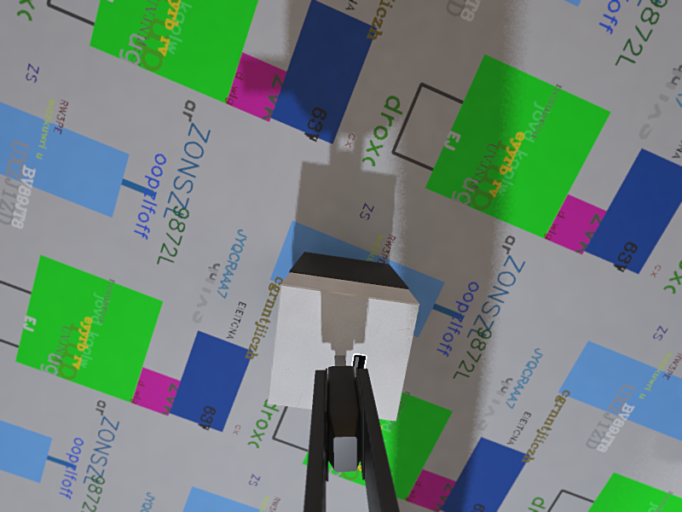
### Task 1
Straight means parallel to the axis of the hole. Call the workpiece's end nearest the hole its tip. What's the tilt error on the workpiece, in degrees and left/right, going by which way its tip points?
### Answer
2° left
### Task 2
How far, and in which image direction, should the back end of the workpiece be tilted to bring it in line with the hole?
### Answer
2° to the left
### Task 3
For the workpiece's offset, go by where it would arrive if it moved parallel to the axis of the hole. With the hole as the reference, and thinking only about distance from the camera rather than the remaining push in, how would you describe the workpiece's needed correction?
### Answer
Further from the camera
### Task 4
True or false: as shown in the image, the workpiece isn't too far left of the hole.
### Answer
False
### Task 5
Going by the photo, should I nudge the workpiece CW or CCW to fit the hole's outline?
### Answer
Nudge it 9° CW.
